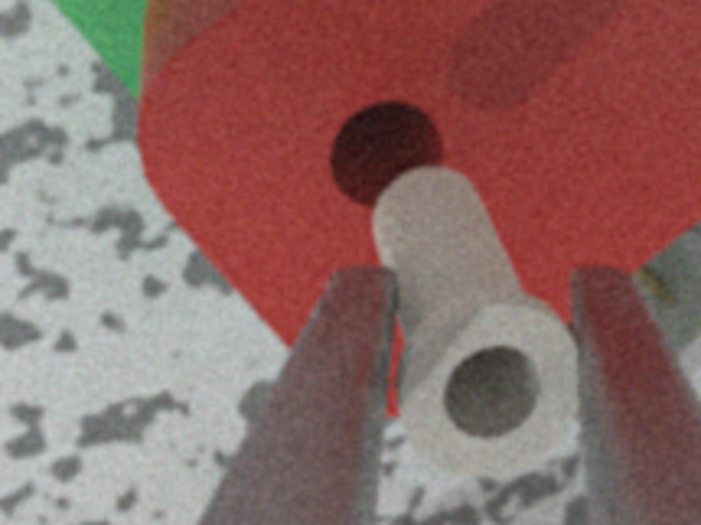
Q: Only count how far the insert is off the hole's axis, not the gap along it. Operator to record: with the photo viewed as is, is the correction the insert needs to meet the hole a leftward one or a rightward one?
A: Leftward

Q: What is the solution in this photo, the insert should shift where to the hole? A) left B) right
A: A

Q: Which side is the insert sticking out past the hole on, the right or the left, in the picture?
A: right

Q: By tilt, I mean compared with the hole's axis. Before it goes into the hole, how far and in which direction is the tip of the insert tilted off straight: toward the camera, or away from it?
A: 2° away from the camera
